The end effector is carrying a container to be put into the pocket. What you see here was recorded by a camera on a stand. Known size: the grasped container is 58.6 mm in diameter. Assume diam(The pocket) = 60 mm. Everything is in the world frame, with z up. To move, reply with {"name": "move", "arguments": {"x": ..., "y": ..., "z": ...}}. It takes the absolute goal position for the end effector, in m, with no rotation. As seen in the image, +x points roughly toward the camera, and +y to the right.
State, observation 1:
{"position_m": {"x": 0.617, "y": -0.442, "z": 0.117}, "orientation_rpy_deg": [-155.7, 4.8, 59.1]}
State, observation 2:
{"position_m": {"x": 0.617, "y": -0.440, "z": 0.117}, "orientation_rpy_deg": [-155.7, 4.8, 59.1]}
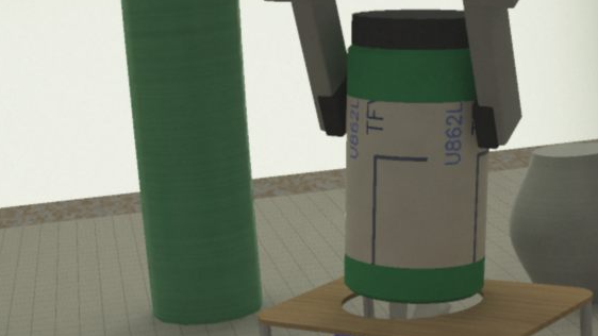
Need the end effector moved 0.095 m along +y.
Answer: {"name": "move", "arguments": {"x": 0.617, "y": -0.345, "z": 0.117}}
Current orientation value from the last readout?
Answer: [-155.7, 4.8, 59.1]
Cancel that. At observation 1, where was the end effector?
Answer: {"x": 0.617, "y": -0.442, "z": 0.117}
